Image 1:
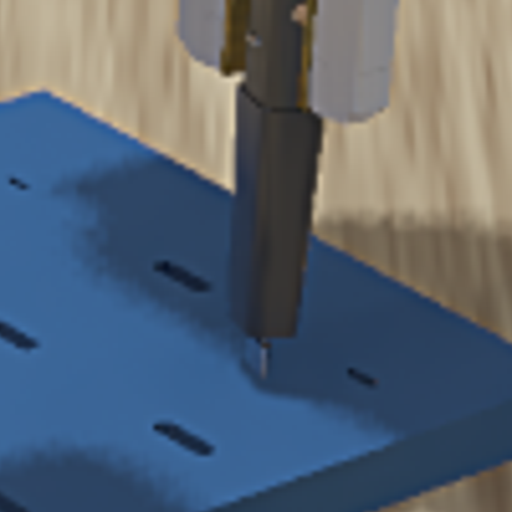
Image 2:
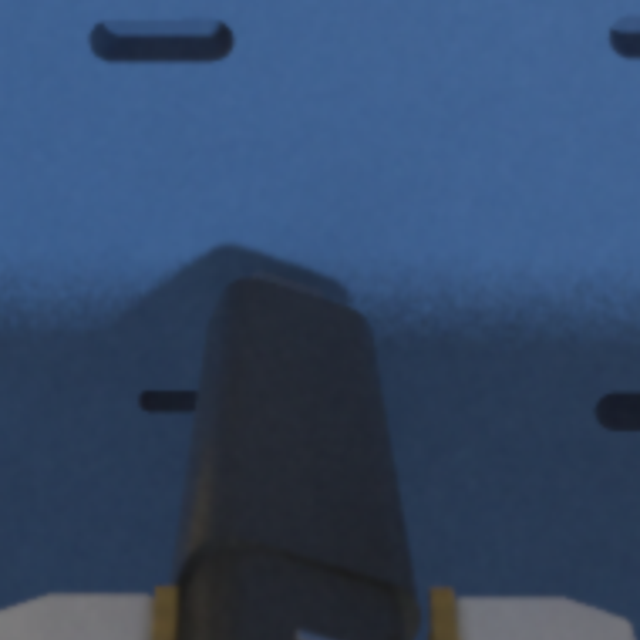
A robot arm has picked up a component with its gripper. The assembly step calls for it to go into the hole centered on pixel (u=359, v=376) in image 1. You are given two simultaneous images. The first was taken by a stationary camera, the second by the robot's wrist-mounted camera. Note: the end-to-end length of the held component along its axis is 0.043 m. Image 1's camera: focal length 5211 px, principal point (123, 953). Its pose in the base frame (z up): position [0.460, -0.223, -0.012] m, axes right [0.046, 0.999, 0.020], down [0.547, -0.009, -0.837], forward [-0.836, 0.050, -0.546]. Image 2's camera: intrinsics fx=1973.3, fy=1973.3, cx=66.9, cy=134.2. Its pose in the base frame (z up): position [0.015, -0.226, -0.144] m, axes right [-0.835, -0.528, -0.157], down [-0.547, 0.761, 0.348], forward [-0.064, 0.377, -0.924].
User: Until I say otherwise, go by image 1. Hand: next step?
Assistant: Tilt the component's rear end 3° left and 7° closer to the camera, pivoting on its tip. Roll it 21° counterclockwise, as seen from its rear end. Move the component 10.3 mm right. Then guide it straight in.
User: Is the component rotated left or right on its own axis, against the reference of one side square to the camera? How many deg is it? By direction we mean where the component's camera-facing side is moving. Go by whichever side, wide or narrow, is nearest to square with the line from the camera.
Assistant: Can't tell exactly from this view: somewhere between 13° left and 41° right. I'd look again from closer, or from another side.
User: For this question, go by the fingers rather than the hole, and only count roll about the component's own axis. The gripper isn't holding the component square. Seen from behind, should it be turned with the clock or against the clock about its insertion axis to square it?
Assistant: It should be turned against the clock.
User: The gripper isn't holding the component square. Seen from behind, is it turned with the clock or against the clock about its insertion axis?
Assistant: It's turned with the clock.
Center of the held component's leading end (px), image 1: (257, 369)
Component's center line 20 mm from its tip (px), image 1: (274, 178)
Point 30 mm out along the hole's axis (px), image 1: (373, 99)
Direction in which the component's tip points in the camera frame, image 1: [-0.07, 0.89, 0.45]
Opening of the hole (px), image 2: (177, 401)
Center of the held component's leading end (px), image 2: (288, 287)
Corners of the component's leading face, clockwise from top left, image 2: (255, 268), (327, 290), (320, 306), (248, 284)
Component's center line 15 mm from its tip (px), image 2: (290, 440)
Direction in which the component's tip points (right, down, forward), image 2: [0.09, -0.45, 0.89]
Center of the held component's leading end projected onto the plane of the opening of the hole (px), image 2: (288, 285)
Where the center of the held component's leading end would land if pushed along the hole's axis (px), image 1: (257, 372)
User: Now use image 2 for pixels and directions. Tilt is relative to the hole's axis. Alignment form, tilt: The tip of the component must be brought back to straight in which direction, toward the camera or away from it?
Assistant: The tip must be brought back 6° away from the camera.
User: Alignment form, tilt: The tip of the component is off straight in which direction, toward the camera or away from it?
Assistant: The tip is off straight by 6° toward the camera.
